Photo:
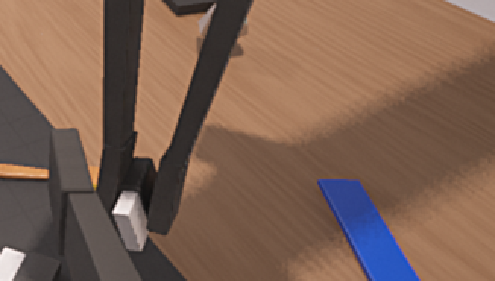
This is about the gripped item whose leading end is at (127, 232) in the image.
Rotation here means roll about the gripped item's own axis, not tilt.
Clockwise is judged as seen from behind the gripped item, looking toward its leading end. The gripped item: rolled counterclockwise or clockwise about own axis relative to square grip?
clockwise
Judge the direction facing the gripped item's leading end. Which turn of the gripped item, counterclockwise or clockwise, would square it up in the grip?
clockwise
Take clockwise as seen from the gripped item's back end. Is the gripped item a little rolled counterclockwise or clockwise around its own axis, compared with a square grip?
clockwise
